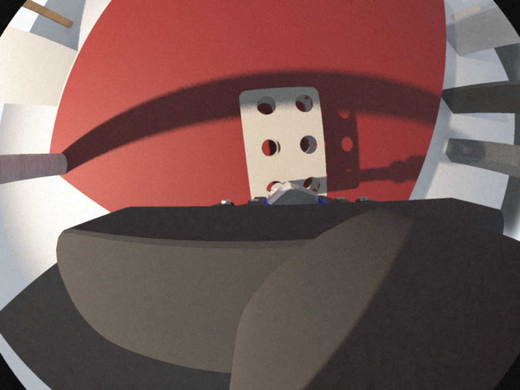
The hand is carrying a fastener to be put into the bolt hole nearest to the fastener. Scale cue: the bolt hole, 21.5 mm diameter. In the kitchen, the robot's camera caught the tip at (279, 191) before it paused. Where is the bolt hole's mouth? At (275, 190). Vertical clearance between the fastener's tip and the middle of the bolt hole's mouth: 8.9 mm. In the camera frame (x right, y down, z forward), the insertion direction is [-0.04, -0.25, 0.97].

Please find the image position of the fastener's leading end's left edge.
(271, 191)

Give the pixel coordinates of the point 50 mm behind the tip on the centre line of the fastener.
(285, 199)

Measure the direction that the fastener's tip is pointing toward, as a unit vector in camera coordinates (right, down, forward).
[0.00, -0.15, 0.99]

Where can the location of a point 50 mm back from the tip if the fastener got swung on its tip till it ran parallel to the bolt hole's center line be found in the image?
(287, 205)

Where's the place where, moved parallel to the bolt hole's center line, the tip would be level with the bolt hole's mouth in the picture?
(278, 189)

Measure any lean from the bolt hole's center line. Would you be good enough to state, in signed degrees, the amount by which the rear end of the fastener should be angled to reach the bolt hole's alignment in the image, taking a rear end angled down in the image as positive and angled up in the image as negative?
+6°

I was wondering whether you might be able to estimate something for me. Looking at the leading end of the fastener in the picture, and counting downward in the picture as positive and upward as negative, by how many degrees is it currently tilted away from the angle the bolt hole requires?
+6°

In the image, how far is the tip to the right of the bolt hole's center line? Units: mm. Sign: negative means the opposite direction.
2.9

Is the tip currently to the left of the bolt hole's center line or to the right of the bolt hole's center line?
right
